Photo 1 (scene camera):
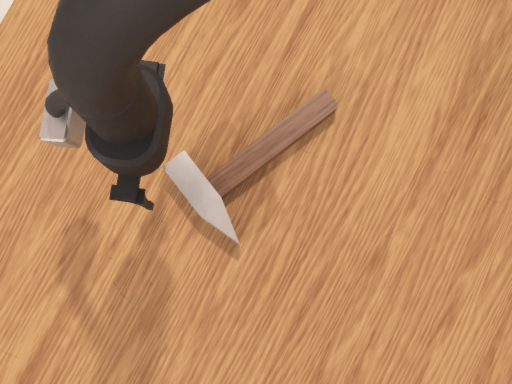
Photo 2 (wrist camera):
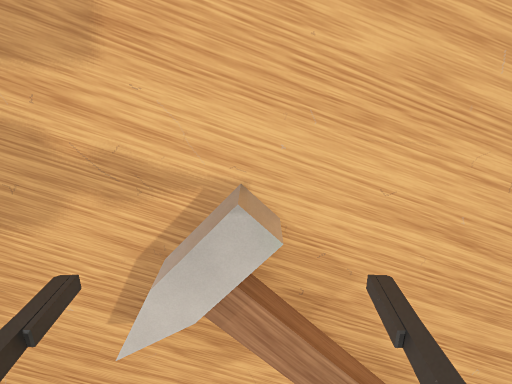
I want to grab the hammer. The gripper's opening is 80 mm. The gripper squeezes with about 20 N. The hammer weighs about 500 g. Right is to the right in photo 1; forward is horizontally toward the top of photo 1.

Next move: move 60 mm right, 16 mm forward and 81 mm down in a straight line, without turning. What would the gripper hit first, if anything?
The hammer
